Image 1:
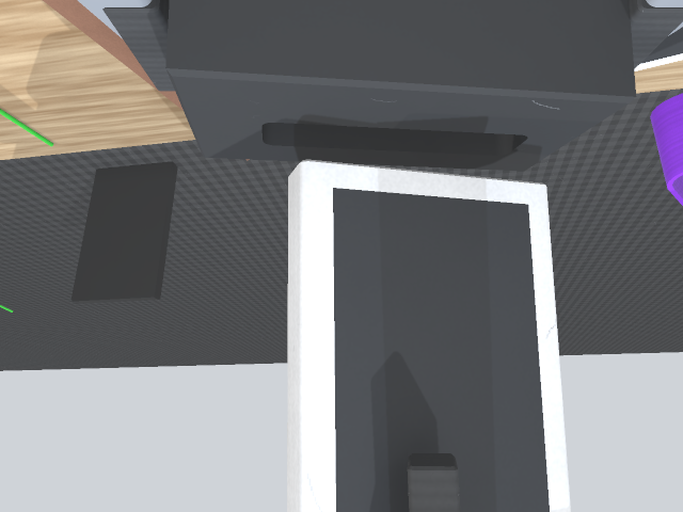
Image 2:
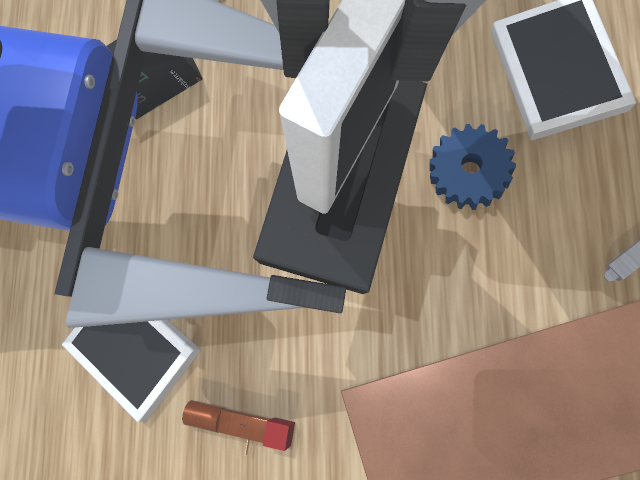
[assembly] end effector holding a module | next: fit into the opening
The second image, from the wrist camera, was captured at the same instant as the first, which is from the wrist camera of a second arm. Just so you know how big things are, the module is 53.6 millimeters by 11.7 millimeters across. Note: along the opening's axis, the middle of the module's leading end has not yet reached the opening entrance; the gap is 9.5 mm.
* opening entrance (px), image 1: (393, 140)
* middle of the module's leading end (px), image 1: (422, 180)
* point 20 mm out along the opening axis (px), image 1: (394, 233)
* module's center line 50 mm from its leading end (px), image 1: (431, 435)
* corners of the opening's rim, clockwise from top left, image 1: (261, 121), (532, 135), (505, 156), (263, 145)
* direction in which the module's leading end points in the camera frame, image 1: [-0.01, -0.99, 0.16]
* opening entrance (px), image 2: (352, 164)
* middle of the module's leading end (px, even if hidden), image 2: (348, 140)
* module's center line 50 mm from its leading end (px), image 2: (358, 67)
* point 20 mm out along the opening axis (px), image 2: (357, 146)
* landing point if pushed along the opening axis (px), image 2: (346, 149)
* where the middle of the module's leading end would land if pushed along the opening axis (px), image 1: (421, 135)
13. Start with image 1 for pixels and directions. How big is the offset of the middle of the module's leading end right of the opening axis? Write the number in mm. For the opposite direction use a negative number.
6
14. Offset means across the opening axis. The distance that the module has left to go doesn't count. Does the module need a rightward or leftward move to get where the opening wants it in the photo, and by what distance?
Leftward, 6 mm
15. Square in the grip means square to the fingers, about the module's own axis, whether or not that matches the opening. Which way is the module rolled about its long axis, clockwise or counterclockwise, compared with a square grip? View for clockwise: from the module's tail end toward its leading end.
clockwise
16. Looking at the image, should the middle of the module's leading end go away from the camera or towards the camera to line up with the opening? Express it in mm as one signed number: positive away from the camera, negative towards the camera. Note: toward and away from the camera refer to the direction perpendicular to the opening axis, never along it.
2
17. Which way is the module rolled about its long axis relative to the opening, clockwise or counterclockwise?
clockwise
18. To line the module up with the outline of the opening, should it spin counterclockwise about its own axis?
yes
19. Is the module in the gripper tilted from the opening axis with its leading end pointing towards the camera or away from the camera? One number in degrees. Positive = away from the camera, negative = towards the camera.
1
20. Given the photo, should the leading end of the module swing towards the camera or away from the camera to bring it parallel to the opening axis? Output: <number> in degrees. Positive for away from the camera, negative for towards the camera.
-1
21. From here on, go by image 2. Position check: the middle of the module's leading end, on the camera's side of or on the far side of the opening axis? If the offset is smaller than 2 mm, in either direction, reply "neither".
far side
